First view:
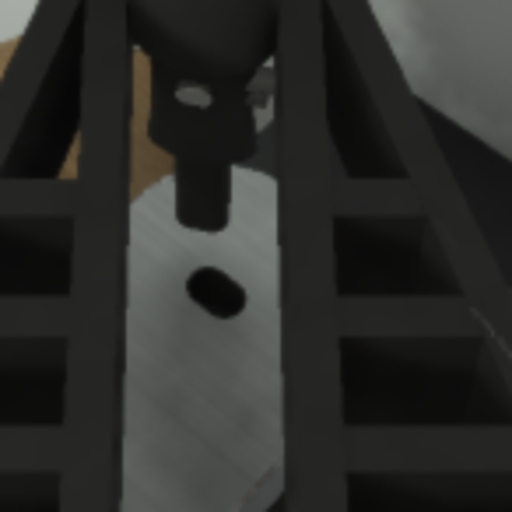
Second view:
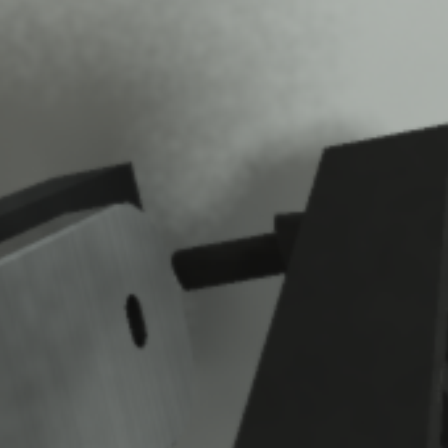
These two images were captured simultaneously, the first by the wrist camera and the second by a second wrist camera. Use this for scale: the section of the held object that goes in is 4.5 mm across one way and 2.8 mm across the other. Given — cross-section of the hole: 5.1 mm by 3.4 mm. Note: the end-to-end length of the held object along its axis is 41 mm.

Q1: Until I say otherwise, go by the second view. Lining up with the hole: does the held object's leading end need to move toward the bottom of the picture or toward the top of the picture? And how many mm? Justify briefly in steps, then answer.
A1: Leading end at (180, 271), hole at (136, 321)
Gap along the axis ≈ 4.7 mm
Pushed straight in, it lands at (137, 278)
Its miss has a component of 41.5 px toward the top of the picture
Scale that way ≈ 10.21 px/mm
Offset = 41.5 / 10.21 = 4.1 mm
Final answer: 4.1 mm down

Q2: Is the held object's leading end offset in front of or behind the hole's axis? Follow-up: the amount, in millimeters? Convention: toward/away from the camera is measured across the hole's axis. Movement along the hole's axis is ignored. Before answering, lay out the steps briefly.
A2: The second view: leading end at (180, 271), hole at (136, 321)
The first view: leading end at (202, 217), hole at (216, 292)
Let g be the gap along the axis, d the offset away from the second view's camera, and s the offset downward in the second view
s ≈ -4.1 mm
In the second view it looks 4.9 mm out along the axis: 0.91 g + 0.42 d + 0.01 s = 4.9
In the first view it looks -1.2 mm across the axis (right is positive): 0.78 d + 0.62 s = -1.2
Solving: g = 4.6 mm, d = 1.7 mm
Final answer: 1.7 mm behind

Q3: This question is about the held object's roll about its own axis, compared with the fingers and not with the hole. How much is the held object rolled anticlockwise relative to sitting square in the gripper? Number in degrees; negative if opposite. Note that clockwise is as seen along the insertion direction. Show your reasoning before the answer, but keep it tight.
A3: Across its leading end, its midline runs from (171, 254) to (188, 287)
Square in the fingers, that would run from (170, 258) to (189, 283)
So it's rolled about 13° clockwise
Final answer: -13

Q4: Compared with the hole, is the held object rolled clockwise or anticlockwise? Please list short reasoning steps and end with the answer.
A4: Across its leading end, its midline runs from (171, 254) to (188, 287)
Matched to the hole, that would run from (175, 249) to (185, 292)
So it's rolled about 29° anticlockwise
Final answer: Anticlockwise
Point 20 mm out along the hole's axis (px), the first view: (217, 156)
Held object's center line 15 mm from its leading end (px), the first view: (202, 110)
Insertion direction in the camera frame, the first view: [0.00, 0.63, 0.78]
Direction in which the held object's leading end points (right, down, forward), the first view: [0.00, 0.63, 0.78]
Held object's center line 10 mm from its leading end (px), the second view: (275, 253)
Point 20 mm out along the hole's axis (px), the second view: (329, 287)
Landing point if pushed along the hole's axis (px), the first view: (202, 246)
